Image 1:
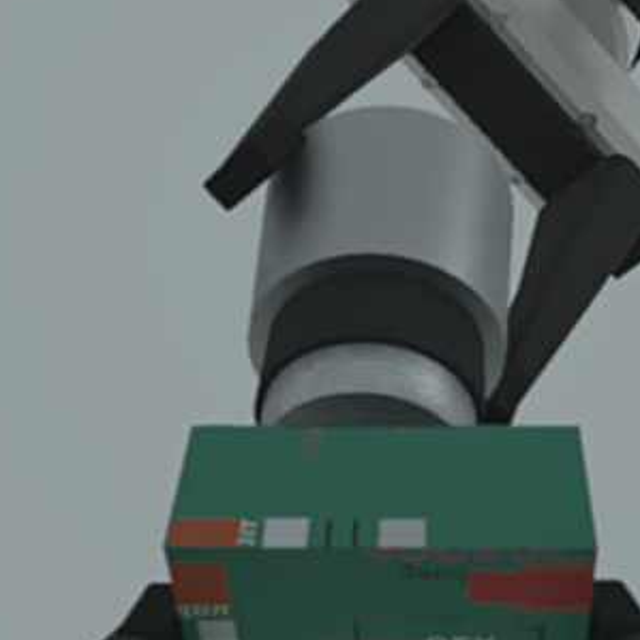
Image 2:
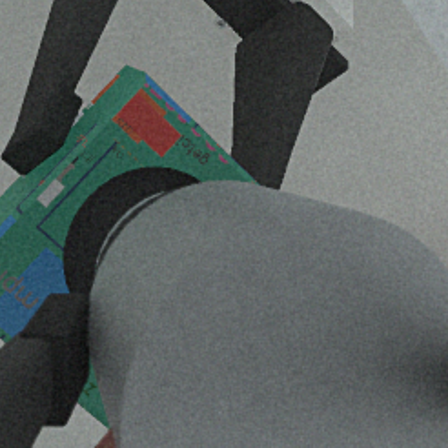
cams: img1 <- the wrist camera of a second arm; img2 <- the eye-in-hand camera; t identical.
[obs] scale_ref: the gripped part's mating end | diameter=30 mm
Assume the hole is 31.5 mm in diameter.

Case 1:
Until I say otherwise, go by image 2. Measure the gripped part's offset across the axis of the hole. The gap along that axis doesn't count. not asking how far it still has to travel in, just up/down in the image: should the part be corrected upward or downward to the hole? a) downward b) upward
b

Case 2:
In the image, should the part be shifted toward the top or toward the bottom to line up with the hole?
Toward the top

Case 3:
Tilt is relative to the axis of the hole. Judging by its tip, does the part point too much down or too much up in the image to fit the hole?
down

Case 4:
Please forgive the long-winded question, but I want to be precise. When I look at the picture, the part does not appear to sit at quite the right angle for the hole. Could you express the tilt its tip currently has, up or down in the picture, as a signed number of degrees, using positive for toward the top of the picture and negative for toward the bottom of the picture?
-2°

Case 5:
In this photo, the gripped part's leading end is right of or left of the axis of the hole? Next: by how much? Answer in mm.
2 mm right

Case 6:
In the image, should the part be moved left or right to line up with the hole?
Left
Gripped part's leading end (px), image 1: [365, 465]
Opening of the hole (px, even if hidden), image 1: [377, 545]
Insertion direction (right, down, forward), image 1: [-0.03, 0.59, -0.81]
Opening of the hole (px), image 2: [150, 252]
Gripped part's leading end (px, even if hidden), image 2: [179, 275]
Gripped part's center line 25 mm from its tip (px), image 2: [224, 319]
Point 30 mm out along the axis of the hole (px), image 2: [195, 306]
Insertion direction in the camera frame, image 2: [-0.31, -0.02, 0.95]
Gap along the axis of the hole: 12 mm
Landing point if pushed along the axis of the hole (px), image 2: [162, 255]
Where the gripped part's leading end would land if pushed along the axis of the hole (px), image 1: [360, 539]
